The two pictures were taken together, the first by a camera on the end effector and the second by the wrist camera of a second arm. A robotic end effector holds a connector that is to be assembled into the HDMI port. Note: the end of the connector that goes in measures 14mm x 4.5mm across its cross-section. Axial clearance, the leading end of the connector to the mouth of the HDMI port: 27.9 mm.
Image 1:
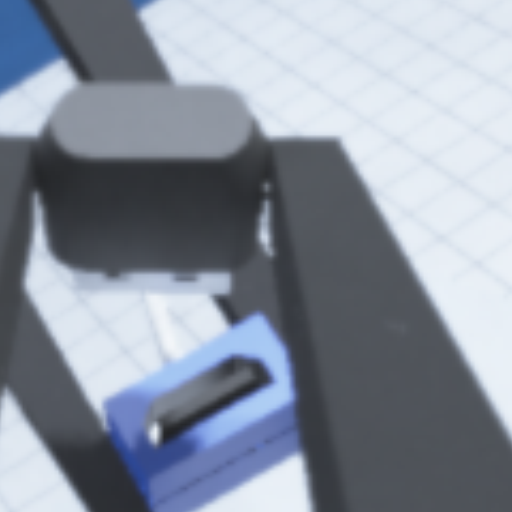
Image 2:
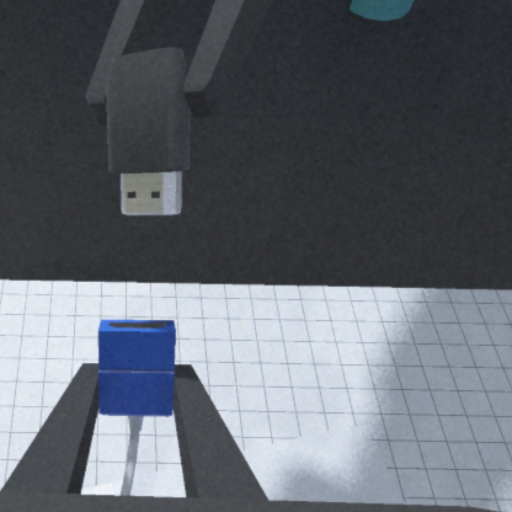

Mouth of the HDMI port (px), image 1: (205, 395)
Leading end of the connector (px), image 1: (151, 271)
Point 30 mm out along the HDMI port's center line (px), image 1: (199, 293)
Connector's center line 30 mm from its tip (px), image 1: (151, 129)
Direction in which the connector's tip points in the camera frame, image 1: [0.08, 0.44, 0.90]
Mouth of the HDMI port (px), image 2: (137, 325)
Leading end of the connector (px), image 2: (148, 213)
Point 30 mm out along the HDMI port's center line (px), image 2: (138, 202)
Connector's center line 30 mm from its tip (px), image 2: (146, 63)
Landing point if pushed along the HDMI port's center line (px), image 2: (146, 331)
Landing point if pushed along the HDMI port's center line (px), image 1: (162, 368)
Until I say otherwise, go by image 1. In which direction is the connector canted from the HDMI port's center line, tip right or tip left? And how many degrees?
Left, 2°
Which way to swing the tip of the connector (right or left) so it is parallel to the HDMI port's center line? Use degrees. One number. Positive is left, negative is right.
-2
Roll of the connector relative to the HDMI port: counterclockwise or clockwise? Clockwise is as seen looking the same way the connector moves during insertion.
Clockwise
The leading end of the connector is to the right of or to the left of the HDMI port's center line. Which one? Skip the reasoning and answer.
Left
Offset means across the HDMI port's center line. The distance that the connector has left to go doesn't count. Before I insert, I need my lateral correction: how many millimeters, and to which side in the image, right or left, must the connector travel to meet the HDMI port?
4.2 mm, right
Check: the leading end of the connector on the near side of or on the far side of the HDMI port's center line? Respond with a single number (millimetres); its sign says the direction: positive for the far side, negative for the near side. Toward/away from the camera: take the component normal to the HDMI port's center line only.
3.3
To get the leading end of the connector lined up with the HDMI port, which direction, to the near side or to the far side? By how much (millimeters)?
Near side, 3.3 mm
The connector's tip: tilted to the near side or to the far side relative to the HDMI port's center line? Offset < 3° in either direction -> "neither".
neither
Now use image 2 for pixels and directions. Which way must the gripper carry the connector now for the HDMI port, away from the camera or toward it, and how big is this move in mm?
Away from the camera, 4.8 mm.
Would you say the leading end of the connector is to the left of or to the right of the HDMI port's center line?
Right
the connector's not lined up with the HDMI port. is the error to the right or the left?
to the right
